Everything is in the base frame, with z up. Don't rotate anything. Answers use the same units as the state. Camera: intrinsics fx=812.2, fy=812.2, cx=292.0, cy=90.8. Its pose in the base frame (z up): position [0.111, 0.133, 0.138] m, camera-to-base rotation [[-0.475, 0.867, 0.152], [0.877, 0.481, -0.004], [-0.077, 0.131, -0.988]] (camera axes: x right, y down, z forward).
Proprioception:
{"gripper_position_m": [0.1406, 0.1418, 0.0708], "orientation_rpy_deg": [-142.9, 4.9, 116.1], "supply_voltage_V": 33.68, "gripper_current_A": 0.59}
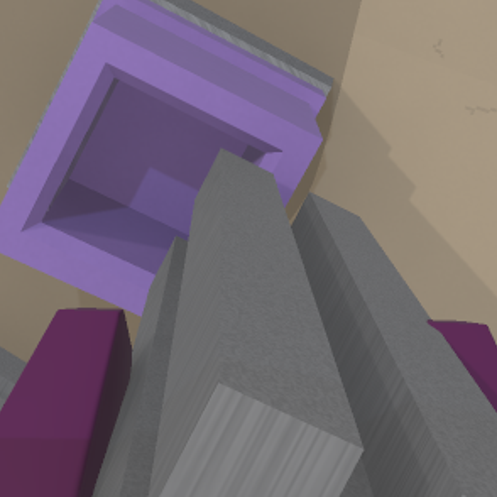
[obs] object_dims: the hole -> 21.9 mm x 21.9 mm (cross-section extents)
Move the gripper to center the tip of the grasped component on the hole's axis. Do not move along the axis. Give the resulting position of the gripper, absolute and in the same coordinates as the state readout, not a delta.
[0.1406, 0.1270, 0.0733]
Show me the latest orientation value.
[-142.9, 4.9, 116.1]
